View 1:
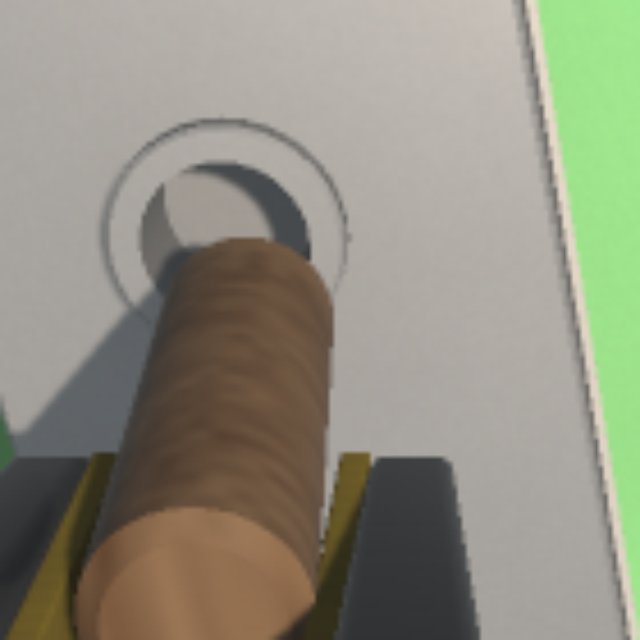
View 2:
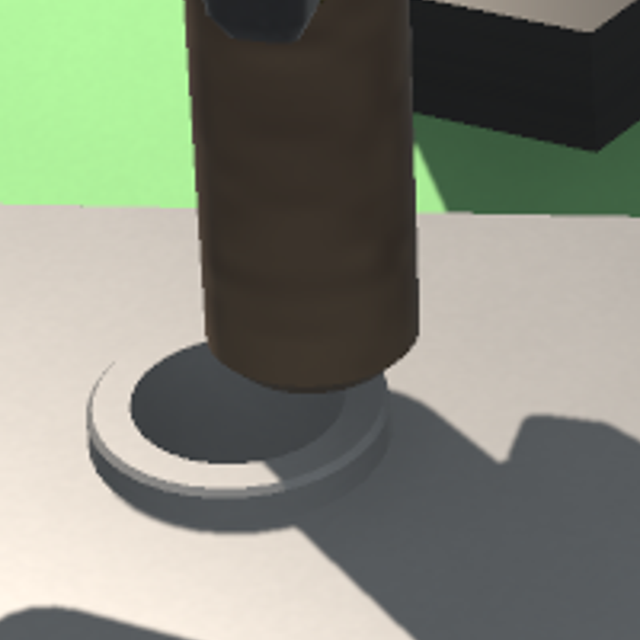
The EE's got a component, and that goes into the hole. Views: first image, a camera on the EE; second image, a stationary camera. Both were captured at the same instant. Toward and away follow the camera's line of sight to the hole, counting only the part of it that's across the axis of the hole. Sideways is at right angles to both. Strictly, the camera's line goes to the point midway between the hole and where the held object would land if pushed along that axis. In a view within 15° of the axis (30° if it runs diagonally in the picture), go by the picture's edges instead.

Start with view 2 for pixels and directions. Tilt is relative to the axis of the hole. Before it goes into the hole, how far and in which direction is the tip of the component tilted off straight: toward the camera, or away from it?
3° toward the camera

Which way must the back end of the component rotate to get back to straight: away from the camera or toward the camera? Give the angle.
Toward the camera, 3°

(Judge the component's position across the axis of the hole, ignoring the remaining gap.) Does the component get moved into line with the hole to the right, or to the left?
left
